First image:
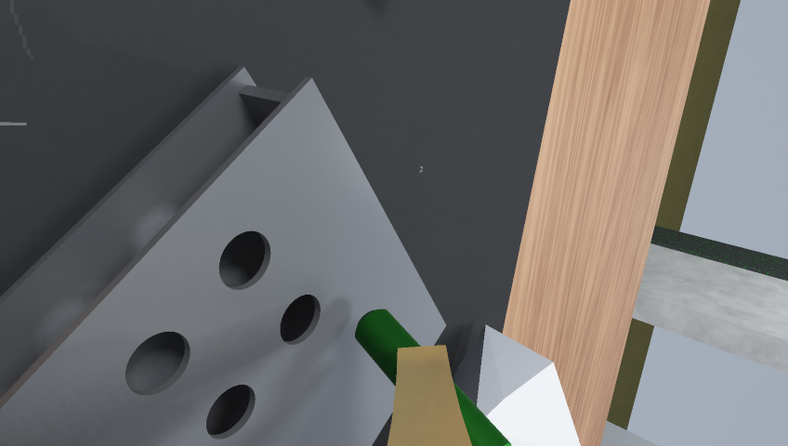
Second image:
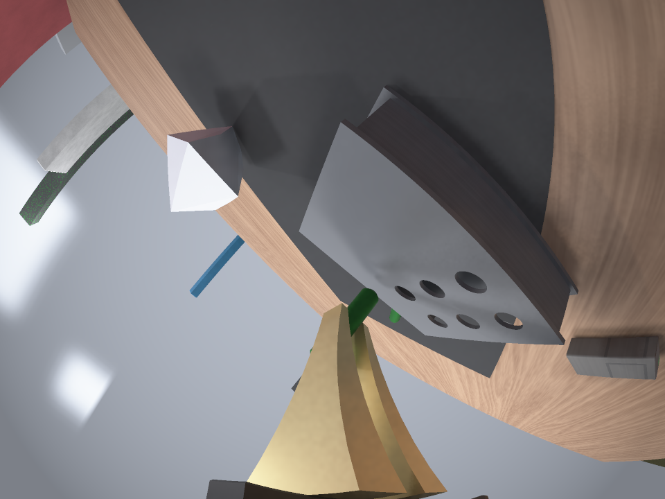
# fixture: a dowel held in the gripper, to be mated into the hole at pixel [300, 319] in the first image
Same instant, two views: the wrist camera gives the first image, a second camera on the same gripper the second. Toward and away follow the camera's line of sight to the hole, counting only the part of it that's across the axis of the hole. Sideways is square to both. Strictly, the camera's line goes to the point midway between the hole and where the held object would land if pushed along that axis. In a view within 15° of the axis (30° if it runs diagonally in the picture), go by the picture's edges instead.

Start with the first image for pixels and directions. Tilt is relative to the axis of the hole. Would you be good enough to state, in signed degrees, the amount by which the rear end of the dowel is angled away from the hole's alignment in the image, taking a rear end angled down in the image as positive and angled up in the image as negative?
+19°

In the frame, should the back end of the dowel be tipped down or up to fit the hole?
up

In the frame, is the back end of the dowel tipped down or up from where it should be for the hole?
down

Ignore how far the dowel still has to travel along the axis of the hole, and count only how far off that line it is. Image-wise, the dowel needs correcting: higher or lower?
Lower

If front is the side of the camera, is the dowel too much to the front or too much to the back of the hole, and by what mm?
Too much to the back, 13.6 mm.

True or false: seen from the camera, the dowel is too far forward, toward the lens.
False
